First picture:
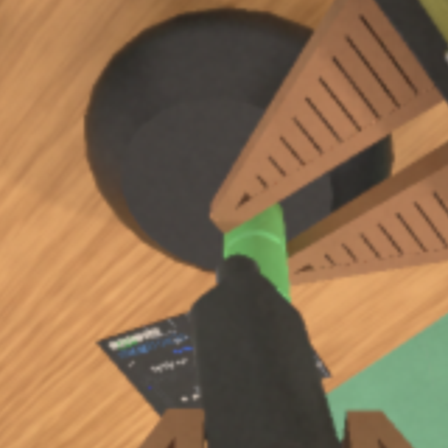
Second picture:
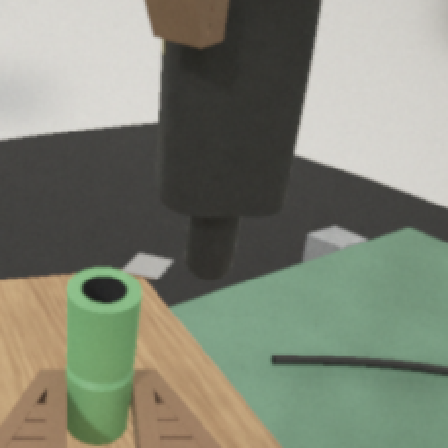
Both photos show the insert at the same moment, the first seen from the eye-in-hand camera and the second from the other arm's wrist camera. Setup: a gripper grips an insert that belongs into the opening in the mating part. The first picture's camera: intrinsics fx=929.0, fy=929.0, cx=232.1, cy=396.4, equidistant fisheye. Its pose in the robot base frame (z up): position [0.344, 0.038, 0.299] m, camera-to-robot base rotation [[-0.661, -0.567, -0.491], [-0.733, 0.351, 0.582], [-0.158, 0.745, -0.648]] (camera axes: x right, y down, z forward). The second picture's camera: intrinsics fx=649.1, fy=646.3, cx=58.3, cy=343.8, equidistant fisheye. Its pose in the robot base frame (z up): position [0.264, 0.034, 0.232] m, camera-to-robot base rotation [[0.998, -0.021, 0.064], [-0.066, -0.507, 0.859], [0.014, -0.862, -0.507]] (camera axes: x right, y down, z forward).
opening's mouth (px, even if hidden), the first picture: [257, 310]
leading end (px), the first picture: [236, 269]
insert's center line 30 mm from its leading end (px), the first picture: [265, 405]
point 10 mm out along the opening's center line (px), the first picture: [259, 350]
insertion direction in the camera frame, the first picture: [-0.01, -0.68, 0.74]
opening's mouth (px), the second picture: [104, 289]
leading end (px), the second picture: [207, 267]
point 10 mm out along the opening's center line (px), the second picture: [107, 229]
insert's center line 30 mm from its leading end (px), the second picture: [235, 51]
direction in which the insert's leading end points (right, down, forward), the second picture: [0.04, 0.67, 0.74]
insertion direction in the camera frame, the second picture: [0.00, 0.75, 0.67]
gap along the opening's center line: 7.9 mm
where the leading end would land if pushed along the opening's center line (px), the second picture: [199, 314]
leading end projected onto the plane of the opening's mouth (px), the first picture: [236, 239]
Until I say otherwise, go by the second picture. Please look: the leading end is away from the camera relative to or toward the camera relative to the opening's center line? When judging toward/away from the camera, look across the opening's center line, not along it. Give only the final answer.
toward
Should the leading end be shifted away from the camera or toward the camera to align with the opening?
away
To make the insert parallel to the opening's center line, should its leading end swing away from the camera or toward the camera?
toward
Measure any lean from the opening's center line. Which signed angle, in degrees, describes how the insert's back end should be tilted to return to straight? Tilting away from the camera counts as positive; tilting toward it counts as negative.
+6°
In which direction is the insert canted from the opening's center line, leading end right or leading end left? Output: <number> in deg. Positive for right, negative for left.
1
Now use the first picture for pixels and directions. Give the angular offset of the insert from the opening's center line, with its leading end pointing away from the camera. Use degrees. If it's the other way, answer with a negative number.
2
